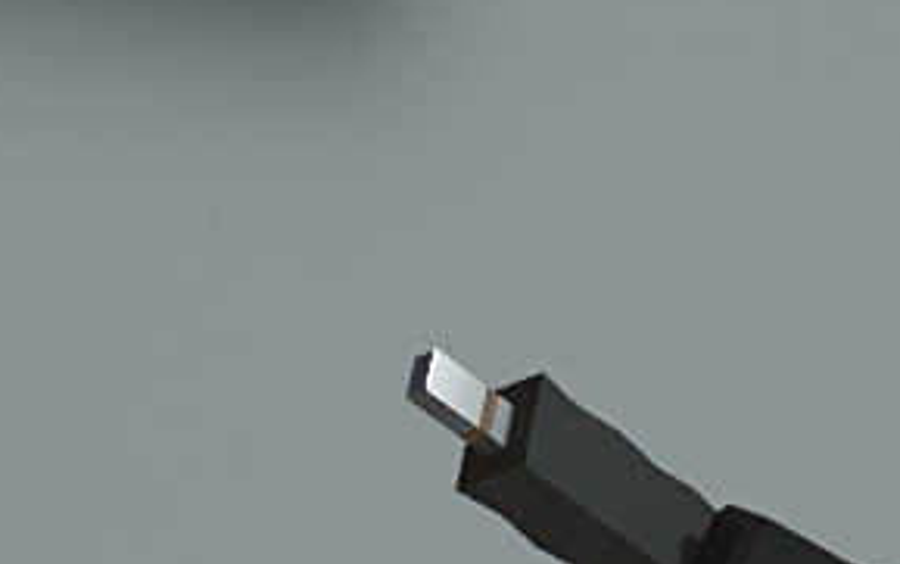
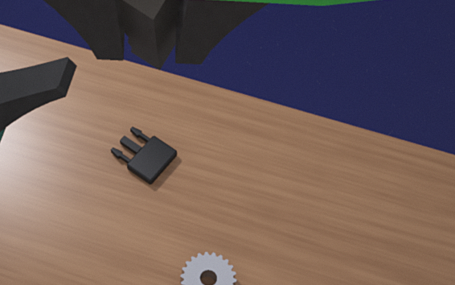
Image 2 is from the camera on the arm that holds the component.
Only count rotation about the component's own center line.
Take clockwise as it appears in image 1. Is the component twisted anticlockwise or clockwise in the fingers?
Anticlockwise
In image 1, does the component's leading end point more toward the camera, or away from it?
Toward
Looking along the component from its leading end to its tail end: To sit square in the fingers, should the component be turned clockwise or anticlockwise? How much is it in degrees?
30 deg clockwise
